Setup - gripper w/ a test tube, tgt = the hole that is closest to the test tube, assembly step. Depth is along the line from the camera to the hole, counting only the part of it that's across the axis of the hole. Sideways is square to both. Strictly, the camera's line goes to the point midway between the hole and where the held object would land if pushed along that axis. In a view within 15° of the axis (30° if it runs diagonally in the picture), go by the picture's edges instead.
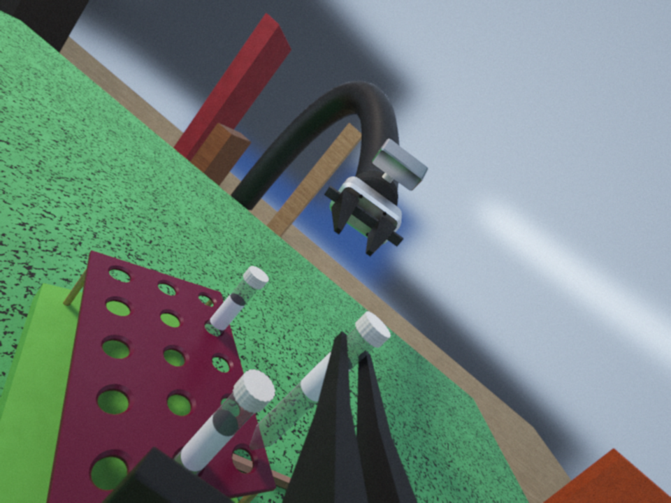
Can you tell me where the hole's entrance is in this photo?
(245, 458)

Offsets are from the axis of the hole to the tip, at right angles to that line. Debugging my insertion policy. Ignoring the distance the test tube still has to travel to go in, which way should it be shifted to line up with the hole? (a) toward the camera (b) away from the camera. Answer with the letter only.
a

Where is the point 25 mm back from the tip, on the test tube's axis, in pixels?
(277, 422)

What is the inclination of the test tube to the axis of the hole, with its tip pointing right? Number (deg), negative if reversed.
-2

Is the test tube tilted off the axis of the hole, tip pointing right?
No

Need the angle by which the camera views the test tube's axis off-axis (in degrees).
47

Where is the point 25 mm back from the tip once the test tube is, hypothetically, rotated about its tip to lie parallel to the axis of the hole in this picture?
(276, 420)

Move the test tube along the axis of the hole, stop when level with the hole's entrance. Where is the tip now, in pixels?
(247, 452)

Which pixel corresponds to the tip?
(251, 447)
